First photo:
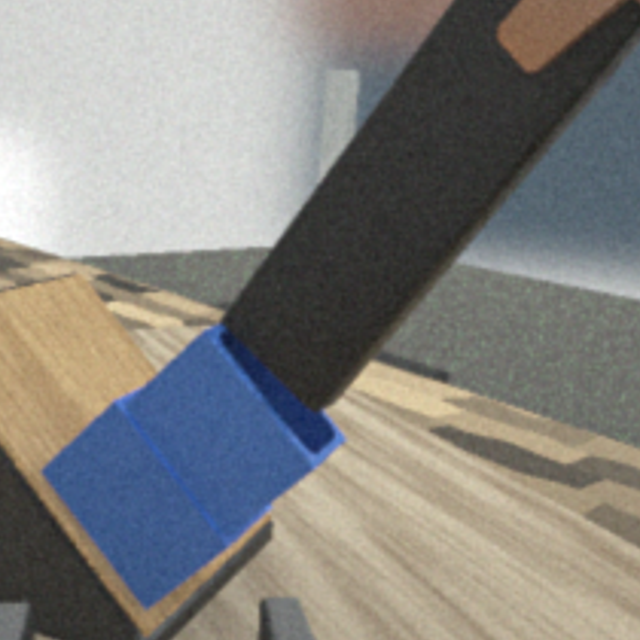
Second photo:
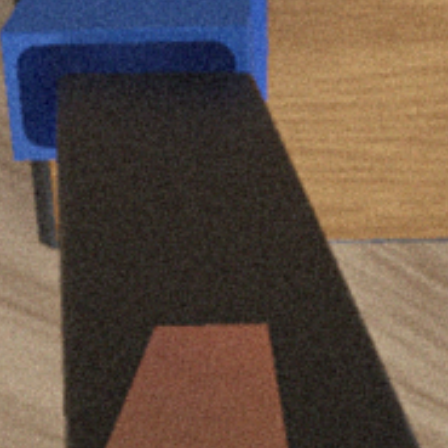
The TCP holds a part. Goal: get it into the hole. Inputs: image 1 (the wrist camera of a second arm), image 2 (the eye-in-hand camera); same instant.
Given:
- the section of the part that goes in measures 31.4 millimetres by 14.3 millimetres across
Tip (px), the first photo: x=278, y=360
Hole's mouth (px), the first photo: x=278, y=386
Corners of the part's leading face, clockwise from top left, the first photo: x=216, y=318, x=246, y=311, x=339, y=401, x=314, y=414
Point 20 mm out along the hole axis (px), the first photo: x=340, y=333
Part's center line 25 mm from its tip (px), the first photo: x=342, y=279
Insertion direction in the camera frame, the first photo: [-0.68, 0.60, 0.42]
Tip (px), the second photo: x=156, y=115
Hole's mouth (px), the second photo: x=127, y=95
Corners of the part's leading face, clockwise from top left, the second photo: x=55, y=73, x=257, y=71, x=252, y=155, x=55, y=159
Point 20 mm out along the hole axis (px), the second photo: x=112, y=145
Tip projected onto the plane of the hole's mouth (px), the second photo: x=158, y=108
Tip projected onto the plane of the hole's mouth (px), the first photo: x=270, y=368
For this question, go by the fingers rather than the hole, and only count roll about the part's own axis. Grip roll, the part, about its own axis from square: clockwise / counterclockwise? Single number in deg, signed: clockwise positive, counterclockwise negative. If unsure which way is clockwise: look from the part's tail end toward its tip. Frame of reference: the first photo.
5
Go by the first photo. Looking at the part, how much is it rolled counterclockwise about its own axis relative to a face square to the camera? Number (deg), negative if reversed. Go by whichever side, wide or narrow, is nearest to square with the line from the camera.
-14
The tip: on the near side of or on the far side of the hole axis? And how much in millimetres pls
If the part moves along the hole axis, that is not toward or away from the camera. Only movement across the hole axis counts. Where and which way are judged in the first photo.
2.7 mm to the far side
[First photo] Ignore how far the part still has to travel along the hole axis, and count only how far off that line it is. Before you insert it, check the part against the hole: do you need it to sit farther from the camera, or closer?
Closer
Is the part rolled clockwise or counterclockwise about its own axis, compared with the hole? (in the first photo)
Clockwise
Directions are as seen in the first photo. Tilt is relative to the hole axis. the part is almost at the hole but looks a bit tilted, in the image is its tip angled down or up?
its tip is angled down.
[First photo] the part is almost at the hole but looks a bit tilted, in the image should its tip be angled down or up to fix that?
its tip should be angled up.
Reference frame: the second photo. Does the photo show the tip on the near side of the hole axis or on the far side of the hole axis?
Far side
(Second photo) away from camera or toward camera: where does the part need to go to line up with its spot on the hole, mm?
toward camera, 0.8 mm
